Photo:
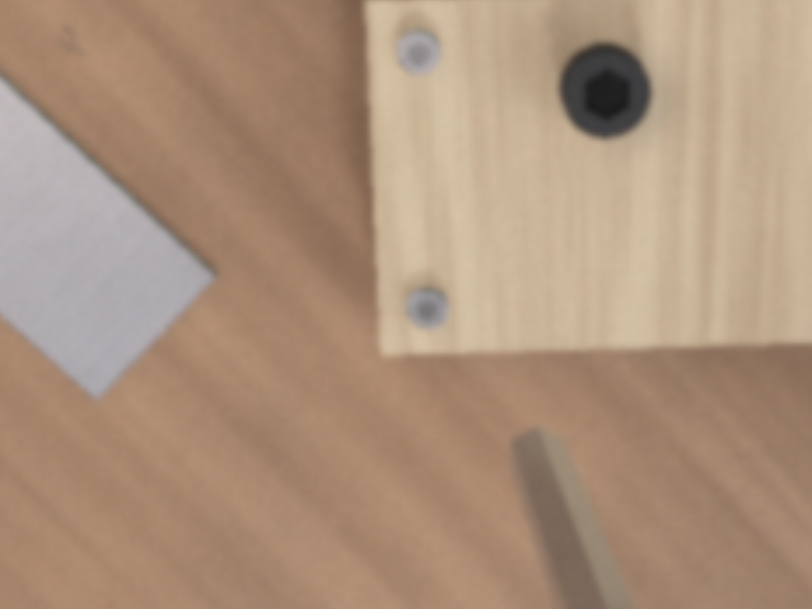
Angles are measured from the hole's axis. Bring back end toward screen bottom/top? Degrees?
Toward screen bottom, 2°
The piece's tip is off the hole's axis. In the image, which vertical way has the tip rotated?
Down
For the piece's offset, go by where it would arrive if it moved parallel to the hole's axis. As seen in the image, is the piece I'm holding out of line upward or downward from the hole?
downward
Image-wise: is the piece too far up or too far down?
Too far down
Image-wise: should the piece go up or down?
Up
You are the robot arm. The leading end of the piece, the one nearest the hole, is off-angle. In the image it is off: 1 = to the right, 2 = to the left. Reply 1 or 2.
2
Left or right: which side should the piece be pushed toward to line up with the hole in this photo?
right
